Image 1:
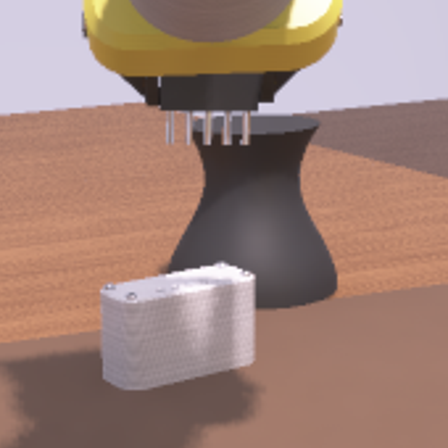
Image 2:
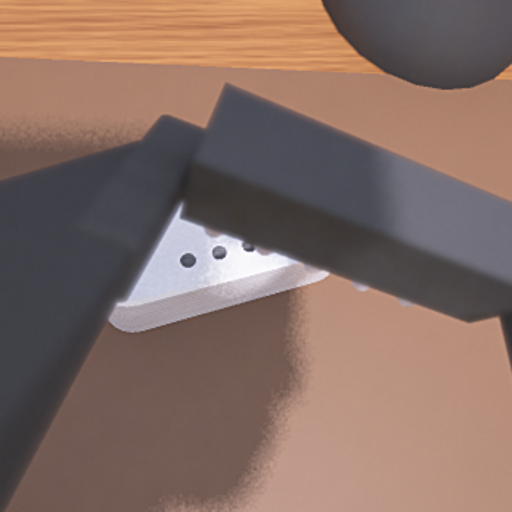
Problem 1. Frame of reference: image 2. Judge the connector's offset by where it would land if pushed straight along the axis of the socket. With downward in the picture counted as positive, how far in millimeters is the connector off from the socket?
+22 mm

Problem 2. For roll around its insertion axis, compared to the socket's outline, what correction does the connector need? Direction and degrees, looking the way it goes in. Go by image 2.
Counterclockwise 34.7°

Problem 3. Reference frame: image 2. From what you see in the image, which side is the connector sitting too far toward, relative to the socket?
The right

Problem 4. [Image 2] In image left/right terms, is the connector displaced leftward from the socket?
No

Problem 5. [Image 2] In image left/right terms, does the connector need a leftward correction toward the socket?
Yes

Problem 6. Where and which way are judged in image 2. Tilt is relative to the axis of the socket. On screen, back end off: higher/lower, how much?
Lower, 3.1°

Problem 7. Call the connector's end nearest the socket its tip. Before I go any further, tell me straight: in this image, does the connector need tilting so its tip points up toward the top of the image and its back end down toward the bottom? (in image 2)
No

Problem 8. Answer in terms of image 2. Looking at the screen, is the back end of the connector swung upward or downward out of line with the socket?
downward

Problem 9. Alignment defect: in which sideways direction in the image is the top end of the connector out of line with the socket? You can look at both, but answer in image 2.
Right

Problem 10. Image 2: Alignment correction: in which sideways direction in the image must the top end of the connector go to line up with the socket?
Left

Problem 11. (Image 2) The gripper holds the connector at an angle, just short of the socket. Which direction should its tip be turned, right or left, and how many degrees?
Right, 1.6 degrees
